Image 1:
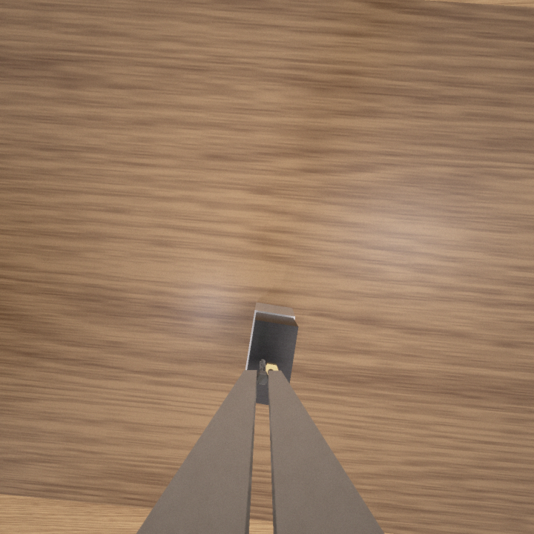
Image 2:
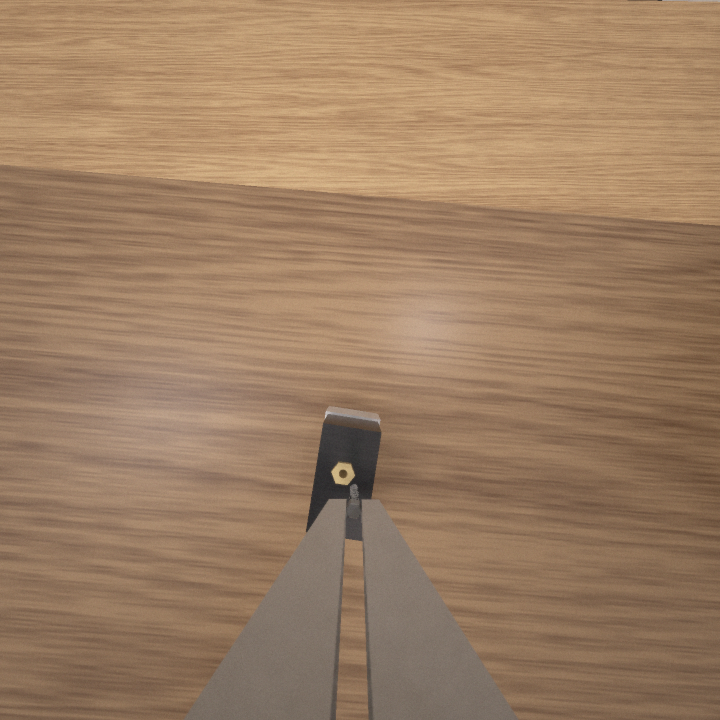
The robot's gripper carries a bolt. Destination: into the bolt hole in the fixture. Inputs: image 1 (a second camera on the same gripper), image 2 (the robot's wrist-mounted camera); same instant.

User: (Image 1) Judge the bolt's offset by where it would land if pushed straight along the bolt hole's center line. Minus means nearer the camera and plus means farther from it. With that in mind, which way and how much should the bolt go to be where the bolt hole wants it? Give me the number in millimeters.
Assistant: +5.2 mm
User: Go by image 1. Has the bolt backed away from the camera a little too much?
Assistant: No
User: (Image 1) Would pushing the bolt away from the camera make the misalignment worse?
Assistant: No
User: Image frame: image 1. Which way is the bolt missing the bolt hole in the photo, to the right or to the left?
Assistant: It's missing it to the left.
